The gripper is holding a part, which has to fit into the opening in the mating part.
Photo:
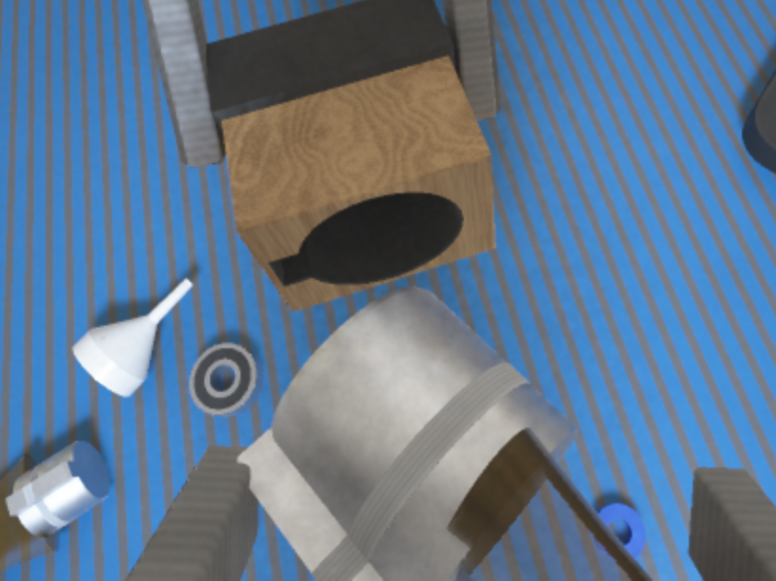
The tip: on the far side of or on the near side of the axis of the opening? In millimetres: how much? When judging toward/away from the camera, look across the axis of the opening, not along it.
22.3 mm to the near side
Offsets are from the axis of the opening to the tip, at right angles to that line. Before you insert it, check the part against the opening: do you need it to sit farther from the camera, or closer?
Farther
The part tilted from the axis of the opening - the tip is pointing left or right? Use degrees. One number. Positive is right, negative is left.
-28
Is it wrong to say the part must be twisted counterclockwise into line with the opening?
No
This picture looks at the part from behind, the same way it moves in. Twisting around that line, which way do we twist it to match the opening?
Counterclockwise.
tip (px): (354, 365)
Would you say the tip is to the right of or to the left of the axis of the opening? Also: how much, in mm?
9.5 mm left
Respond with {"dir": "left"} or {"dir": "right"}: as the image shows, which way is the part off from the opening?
{"dir": "left"}
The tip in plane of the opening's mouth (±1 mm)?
no
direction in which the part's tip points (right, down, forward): [-0.70, -0.54, 0.47]
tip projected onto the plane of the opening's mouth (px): (316, 195)
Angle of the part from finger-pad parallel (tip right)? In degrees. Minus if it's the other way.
-46
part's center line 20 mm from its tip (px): (454, 474)
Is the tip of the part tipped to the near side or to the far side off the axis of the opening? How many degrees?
1° to the far side
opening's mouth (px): (382, 242)
